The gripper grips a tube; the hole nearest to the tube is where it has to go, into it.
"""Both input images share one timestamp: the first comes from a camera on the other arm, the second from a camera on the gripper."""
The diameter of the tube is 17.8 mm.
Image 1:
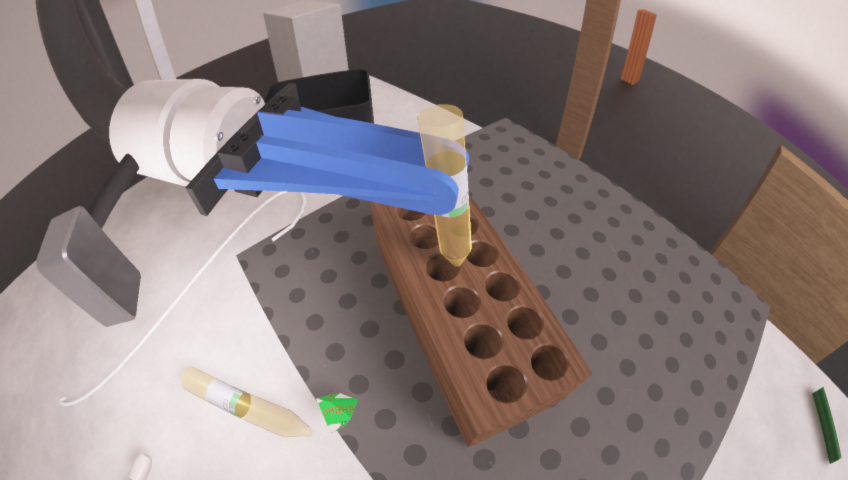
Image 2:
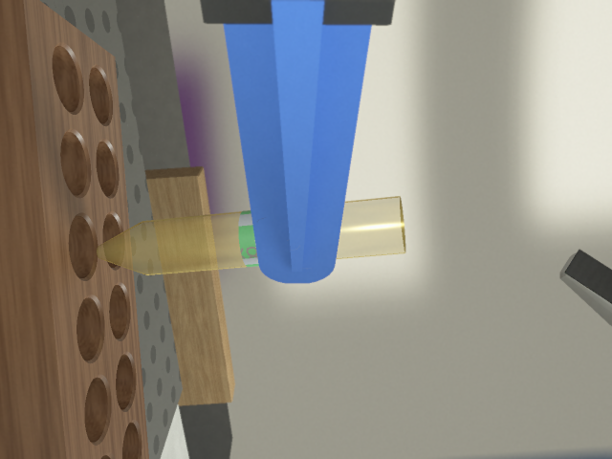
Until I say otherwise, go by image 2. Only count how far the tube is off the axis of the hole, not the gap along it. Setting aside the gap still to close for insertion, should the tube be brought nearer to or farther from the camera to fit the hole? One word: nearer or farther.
nearer
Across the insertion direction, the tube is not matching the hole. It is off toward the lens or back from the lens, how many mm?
Back from the lens, 8.5 mm.
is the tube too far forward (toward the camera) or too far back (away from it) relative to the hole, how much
too far back, 8.5 mm
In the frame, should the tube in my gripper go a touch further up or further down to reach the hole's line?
up
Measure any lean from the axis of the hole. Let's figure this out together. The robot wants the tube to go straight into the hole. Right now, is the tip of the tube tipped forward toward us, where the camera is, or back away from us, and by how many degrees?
Back away from us, 6.9 degrees.
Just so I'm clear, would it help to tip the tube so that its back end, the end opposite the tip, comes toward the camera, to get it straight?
No
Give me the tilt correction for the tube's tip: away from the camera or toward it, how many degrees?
Toward the camera, 6.9°
